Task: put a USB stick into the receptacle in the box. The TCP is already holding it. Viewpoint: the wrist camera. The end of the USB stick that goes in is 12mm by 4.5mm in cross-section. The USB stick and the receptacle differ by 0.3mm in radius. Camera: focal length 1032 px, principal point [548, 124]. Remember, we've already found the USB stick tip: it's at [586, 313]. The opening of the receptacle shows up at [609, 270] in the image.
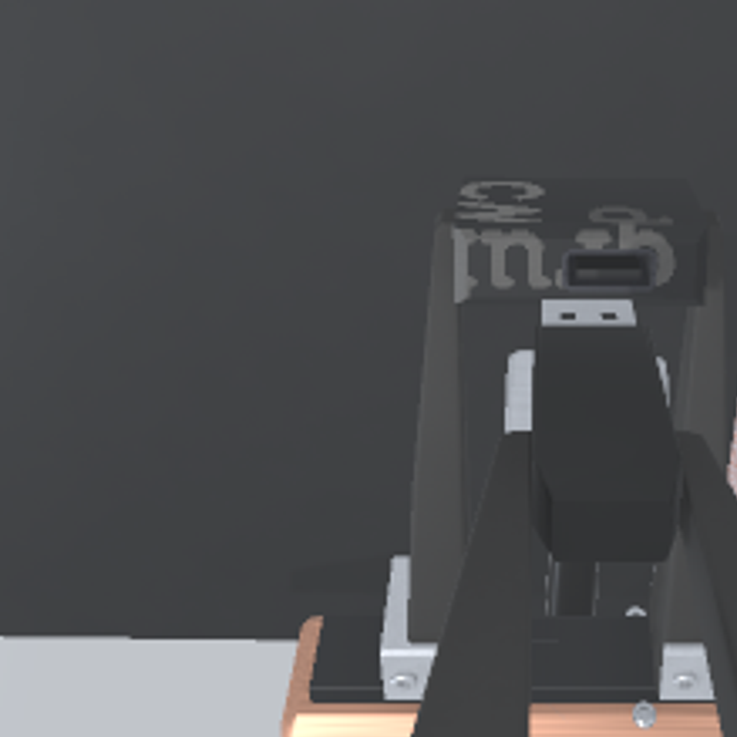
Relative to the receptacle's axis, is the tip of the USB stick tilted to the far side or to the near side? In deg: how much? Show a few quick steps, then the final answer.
Tip at [586, 313]
30 mm back along its center line: [599, 432]
If it were straight, that would be at [599, 432]
The difference has a component of 0.0 px to the far side
At about 8.51 px/mm, that's 0.0 / 8.51 = 0.0 mm
Its tail end leans asin(0.0 / 30) = 0° that way
Answer: 0°
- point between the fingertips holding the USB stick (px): [600, 447]
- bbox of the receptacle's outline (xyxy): [567, 253, 652, 286]
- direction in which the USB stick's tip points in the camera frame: [-0.01, -0.24, 0.97]
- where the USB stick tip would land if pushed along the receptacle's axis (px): [580, 266]
